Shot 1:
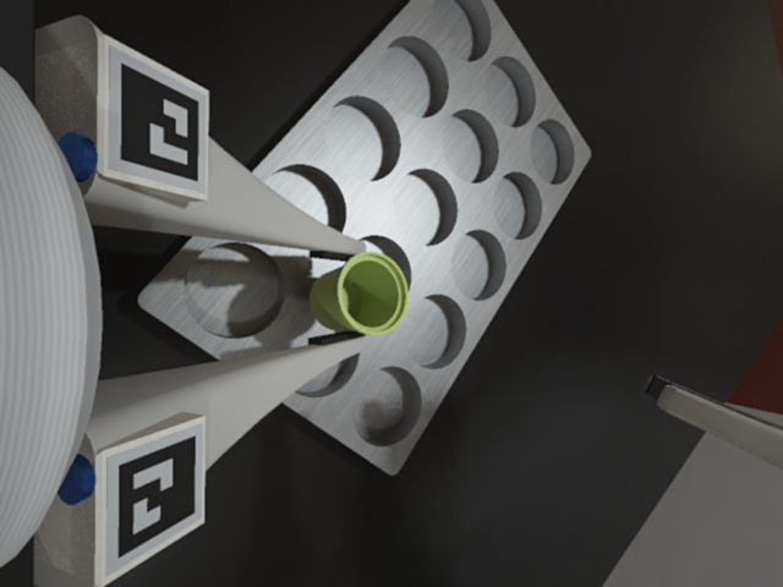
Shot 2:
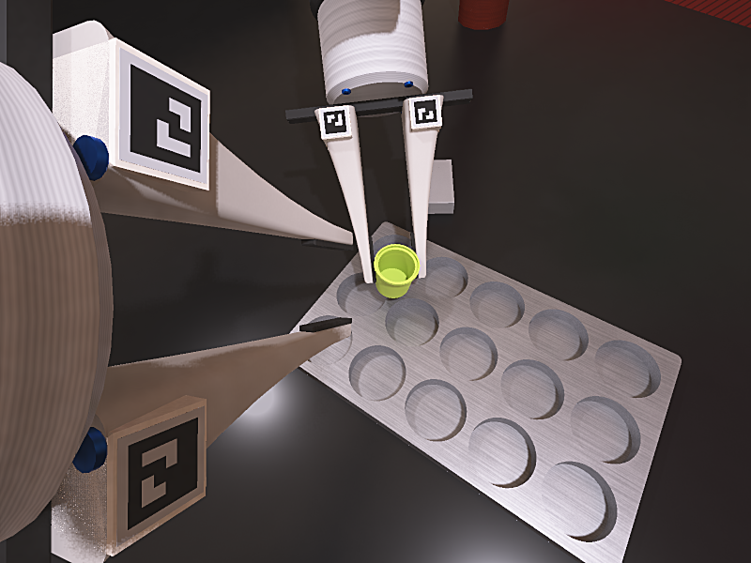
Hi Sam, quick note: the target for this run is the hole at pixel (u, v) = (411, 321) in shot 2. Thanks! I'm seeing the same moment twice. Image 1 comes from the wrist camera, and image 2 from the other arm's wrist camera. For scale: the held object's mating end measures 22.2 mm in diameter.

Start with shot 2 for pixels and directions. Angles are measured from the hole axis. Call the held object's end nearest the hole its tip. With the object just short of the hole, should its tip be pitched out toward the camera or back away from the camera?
Out toward the camera

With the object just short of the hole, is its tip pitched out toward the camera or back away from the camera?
Back away from the camera

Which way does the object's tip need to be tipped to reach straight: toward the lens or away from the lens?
Toward the lens, by 6°.

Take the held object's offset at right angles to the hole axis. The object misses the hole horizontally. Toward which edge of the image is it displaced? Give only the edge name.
left

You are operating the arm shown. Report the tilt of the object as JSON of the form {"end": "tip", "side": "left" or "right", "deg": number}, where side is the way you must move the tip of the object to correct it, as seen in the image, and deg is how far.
{"end": "tip", "side": "right", "deg": 8}

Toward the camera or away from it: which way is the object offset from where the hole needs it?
Away

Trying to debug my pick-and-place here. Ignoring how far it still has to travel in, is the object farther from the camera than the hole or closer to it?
Farther

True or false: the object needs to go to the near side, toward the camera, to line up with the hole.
True
